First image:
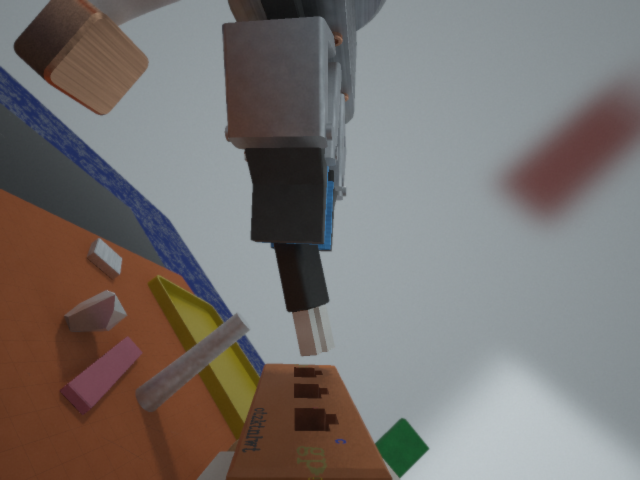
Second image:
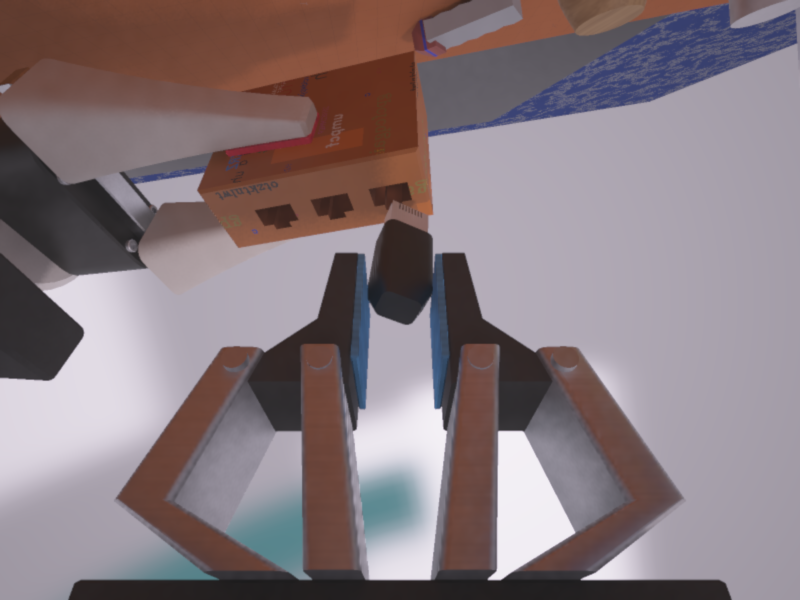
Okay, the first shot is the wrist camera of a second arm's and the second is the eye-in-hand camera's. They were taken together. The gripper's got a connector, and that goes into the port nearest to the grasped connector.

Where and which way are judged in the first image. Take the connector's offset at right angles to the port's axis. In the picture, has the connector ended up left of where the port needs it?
No
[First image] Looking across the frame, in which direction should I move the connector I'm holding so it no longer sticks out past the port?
To the left.
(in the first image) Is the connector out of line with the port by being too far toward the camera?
No
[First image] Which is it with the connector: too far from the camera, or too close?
Too far from the camera, 4.3 mm.
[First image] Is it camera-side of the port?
No.
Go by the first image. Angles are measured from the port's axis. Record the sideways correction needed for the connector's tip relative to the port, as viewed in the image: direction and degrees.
Left, 14.8°
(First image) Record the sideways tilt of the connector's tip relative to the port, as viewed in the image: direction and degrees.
Right, 14.8°
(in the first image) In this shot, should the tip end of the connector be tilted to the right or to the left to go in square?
It should be tilted to the left.
